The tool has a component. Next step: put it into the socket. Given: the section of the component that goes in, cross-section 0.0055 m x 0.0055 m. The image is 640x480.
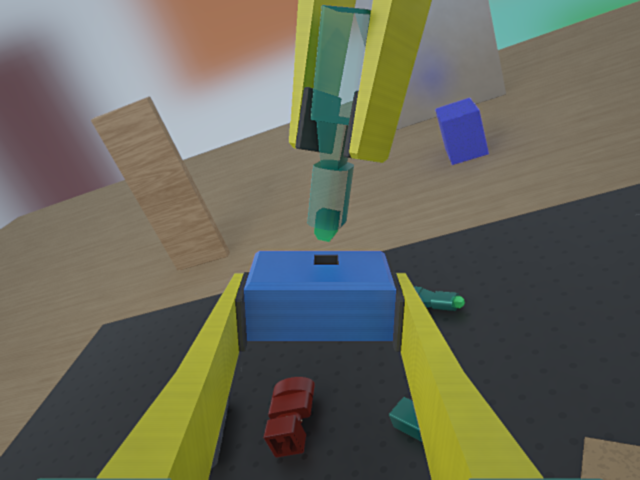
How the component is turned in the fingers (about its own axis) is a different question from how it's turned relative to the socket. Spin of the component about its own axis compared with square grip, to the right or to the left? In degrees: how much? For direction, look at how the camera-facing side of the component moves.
21 degrees right

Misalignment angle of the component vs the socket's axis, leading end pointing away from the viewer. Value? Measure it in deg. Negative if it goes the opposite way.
0

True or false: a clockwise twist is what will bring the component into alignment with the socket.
False

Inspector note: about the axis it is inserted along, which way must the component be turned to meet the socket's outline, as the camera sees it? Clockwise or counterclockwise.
counterclockwise

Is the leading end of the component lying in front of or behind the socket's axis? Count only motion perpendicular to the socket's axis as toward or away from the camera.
Behind

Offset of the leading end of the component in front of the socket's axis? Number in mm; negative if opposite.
-7.1

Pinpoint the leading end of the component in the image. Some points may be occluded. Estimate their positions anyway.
(325, 239)

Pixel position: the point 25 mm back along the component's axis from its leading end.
(335, 151)

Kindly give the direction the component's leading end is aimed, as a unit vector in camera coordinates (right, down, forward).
[-0.11, 0.93, 0.36]

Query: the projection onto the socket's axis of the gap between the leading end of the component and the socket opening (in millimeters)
3.2

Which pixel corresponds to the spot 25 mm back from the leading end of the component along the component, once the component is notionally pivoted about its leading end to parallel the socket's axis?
(325, 150)

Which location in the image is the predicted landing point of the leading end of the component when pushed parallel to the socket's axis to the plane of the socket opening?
(325, 249)
